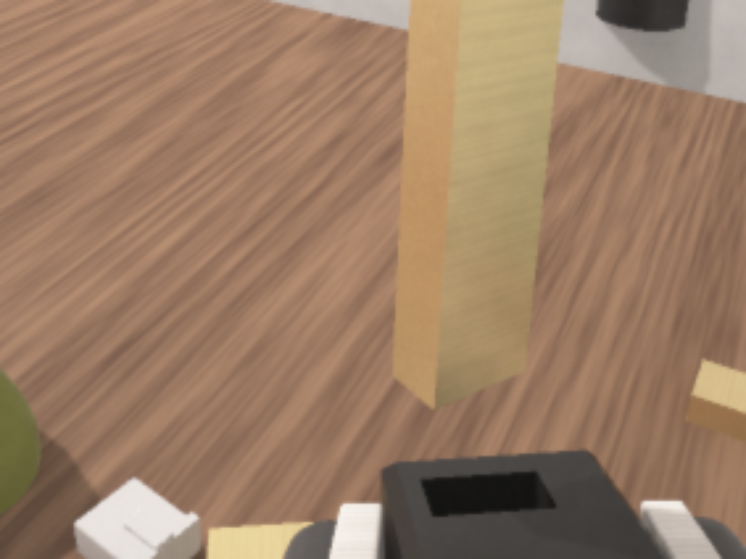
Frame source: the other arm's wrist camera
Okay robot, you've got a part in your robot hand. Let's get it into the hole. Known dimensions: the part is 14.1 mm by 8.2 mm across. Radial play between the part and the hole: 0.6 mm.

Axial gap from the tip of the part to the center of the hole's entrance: 15.6 mm
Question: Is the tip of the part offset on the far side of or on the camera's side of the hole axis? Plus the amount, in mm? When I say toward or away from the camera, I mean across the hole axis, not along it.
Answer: Camera's side, 0.9 mm
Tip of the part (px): x=459, y=374
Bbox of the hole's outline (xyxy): [419, 470, 558, 517]
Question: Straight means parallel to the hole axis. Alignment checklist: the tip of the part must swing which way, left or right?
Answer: right
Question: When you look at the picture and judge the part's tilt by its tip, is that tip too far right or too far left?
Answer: The tip is too far left.
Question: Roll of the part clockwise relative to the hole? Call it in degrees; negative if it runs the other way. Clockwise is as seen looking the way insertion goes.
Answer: -29
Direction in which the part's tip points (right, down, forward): [-0.05, 0.93, 0.35]
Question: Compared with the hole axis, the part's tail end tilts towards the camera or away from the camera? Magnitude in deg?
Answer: Towards, 13 degrees
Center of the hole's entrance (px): x=486, y=493
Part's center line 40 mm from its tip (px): x=483, y=56
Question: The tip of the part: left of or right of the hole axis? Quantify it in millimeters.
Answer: Left, 3.6 mm
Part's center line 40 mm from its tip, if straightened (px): x=463, y=43
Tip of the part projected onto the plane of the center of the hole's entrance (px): x=457, y=495
